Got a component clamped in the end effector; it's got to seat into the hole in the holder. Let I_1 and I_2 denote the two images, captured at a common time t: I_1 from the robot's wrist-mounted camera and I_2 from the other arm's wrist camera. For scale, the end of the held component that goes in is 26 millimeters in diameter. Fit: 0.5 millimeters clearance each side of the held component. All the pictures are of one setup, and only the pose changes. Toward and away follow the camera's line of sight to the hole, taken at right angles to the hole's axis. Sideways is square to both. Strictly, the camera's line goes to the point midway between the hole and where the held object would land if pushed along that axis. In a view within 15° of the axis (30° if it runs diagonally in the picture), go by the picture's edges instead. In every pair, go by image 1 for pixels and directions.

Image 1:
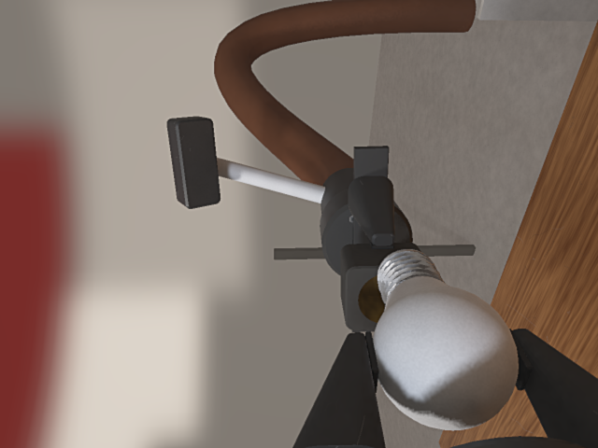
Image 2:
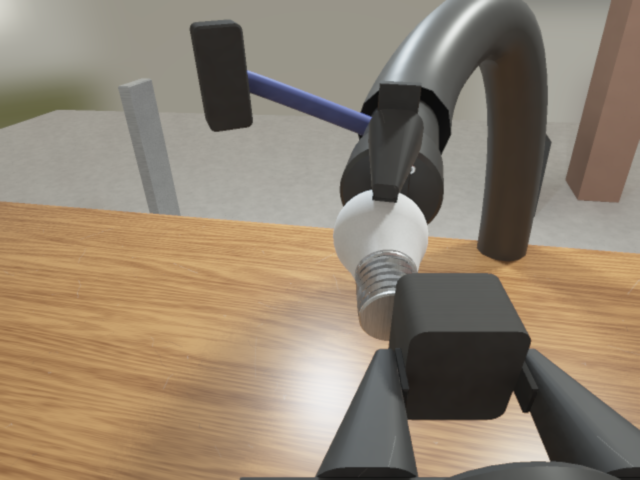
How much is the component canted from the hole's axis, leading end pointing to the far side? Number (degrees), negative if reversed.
-0.9
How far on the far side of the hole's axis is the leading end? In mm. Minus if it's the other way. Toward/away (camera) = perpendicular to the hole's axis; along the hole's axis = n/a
-12
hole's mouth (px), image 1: (386, 299)

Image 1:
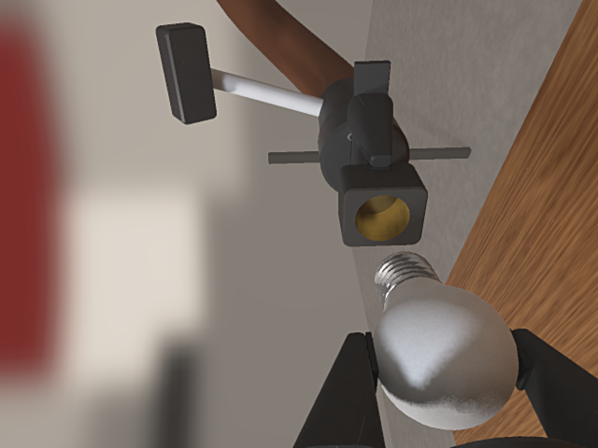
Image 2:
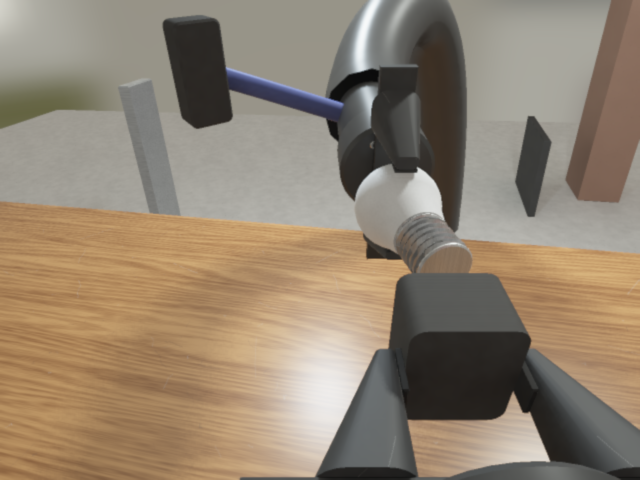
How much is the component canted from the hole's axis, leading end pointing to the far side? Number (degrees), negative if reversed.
12.9
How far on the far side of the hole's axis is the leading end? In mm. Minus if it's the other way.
11
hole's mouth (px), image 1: (382, 218)

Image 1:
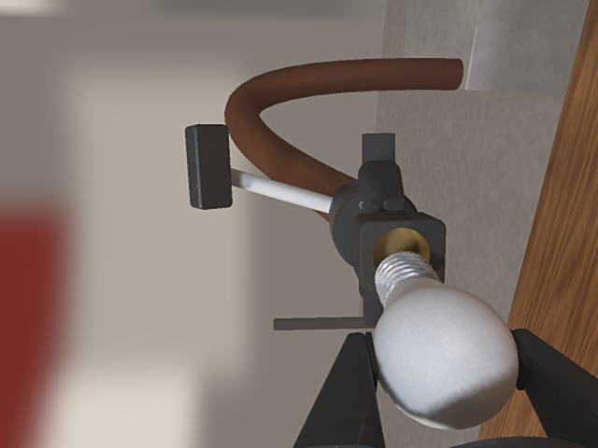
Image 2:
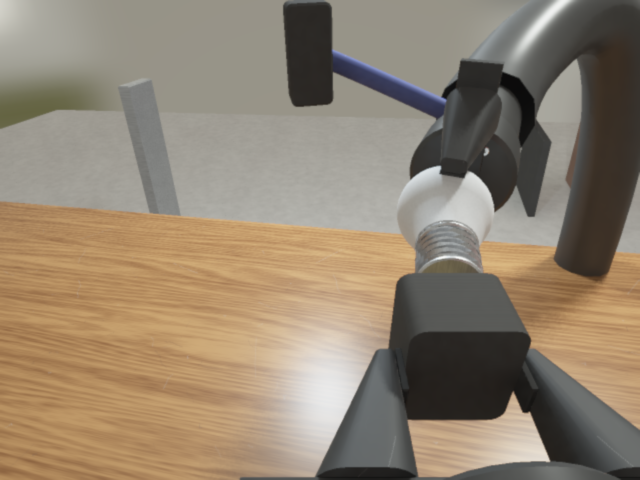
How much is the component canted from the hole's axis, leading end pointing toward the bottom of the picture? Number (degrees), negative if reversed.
-10.9
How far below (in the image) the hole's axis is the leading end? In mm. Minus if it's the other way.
6
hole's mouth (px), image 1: (401, 255)

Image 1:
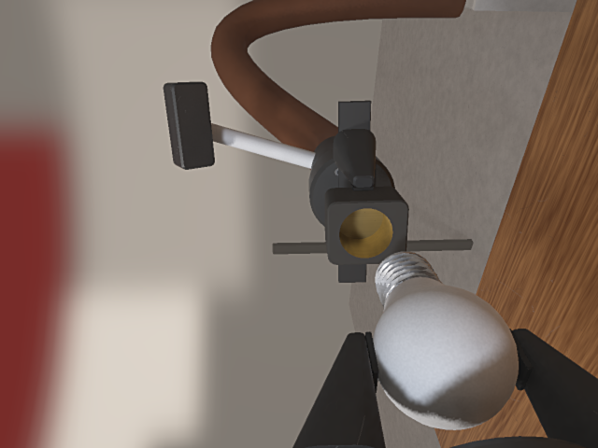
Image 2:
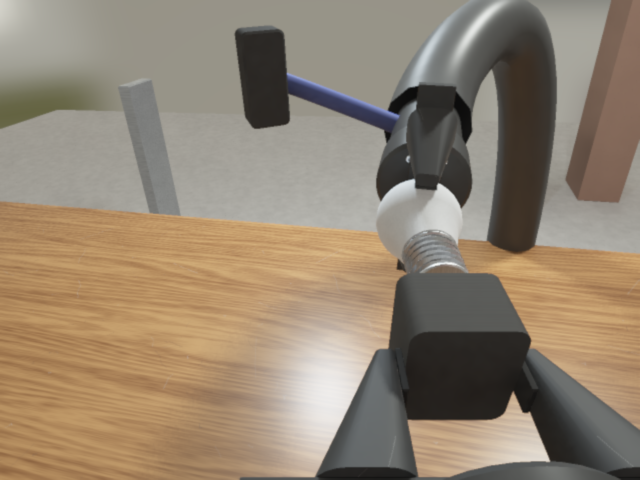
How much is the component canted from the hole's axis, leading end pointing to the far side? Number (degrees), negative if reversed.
0.0
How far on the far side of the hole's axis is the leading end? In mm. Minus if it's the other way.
13
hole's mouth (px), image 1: (365, 233)
